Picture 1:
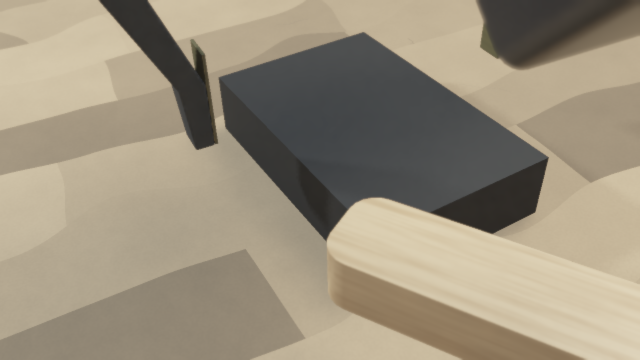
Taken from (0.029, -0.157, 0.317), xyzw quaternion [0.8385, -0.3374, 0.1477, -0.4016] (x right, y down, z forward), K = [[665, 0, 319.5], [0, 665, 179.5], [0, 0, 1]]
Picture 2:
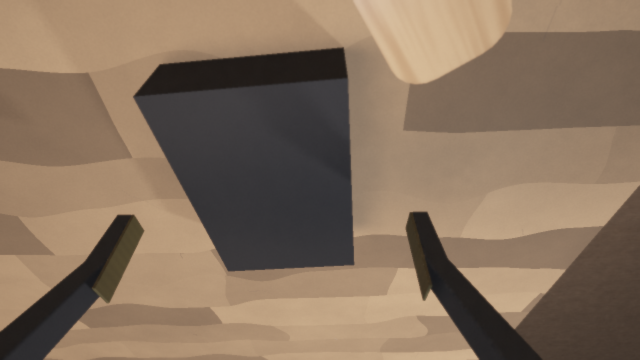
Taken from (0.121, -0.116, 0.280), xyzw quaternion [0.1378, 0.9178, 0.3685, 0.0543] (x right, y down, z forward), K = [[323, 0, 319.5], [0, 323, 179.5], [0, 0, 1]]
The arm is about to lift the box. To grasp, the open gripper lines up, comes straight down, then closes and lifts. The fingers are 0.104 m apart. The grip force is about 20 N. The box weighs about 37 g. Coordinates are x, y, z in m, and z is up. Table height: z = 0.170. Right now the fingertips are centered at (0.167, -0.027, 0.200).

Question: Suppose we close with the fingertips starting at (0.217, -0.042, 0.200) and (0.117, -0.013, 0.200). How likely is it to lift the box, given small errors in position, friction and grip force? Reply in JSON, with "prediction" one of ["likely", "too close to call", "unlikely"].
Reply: {"prediction": "unlikely"}
